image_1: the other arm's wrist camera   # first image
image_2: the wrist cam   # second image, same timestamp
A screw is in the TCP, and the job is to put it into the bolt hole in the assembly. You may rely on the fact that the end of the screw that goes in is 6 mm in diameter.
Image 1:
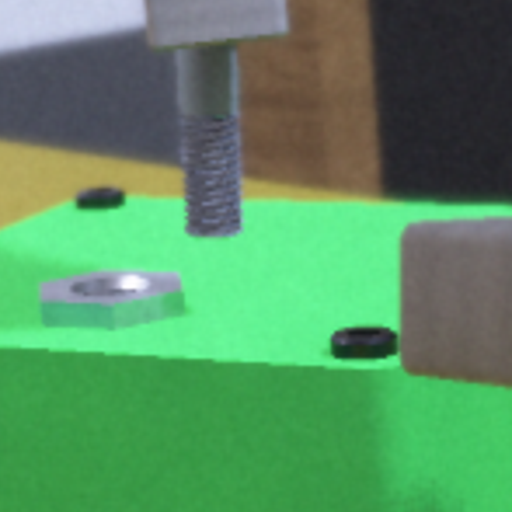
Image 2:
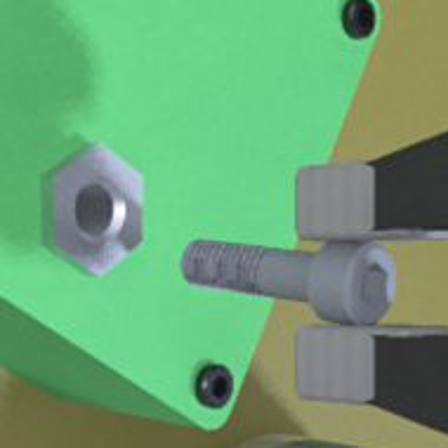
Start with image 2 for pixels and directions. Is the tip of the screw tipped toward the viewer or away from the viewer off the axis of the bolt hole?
Toward

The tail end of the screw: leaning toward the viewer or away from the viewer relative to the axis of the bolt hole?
Away

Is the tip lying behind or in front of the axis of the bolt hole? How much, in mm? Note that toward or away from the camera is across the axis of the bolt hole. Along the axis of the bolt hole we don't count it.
Behind, 10.8 mm
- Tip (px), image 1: (214, 232)
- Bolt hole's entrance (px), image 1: (110, 286)
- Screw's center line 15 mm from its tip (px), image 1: (207, 81)
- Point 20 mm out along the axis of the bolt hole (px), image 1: (93, 90)
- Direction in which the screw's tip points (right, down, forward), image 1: [0.07, 0.98, 0.18]
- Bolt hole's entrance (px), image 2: (99, 210)
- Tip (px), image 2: (195, 262)
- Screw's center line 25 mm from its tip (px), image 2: (366, 284)
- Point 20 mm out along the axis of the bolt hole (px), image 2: (220, 211)
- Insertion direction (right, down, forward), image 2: [-0.60, -0.05, 0.80]
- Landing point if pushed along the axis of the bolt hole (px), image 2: (161, 260)
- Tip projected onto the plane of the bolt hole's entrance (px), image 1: (219, 292)

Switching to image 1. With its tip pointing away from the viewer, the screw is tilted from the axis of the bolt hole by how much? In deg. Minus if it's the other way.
3

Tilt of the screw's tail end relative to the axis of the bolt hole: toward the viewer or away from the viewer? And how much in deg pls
Toward, 3°

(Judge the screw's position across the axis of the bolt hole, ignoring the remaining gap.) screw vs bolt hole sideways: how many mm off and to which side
10.7 mm, right

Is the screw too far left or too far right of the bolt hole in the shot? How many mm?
Right, 10.7 mm
